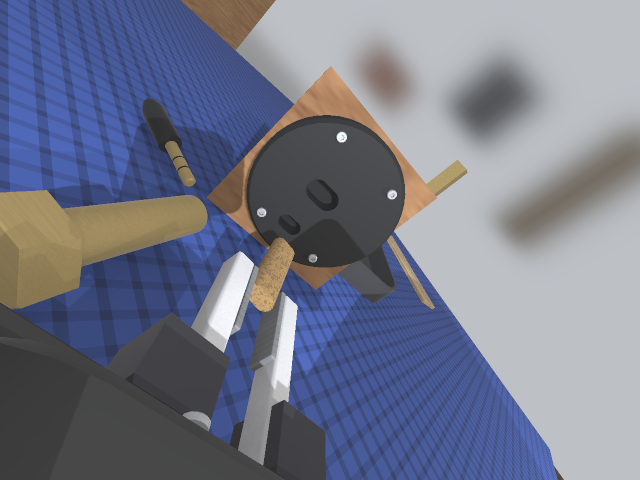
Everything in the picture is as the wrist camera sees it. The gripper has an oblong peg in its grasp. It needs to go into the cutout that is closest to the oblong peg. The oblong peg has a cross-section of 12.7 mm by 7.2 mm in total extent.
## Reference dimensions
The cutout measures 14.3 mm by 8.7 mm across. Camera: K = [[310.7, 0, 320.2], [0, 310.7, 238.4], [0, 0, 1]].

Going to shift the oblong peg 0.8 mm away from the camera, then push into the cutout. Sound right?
Not yet. That move goes the wrong way. Swing the oblong peg's tail end 6.5° right and 5.0° away from the camera, pivoting on its tip. Twist it 5.8° counterclockwise, as seen from its tail end. Shift the oblong peg 0.8 mm toward the camera. Then push it straight in.
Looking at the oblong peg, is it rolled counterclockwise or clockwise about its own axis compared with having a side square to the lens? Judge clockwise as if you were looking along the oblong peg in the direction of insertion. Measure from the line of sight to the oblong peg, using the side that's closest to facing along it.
Clockwise
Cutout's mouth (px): (289, 224)
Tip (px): (283, 248)
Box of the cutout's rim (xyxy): [278, 214, 300, 234]
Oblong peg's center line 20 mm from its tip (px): (274, 267)
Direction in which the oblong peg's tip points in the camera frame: [0.09, -0.37, 0.92]
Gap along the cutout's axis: 25.5 mm
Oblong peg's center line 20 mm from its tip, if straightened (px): (278, 271)
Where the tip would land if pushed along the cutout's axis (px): (288, 225)
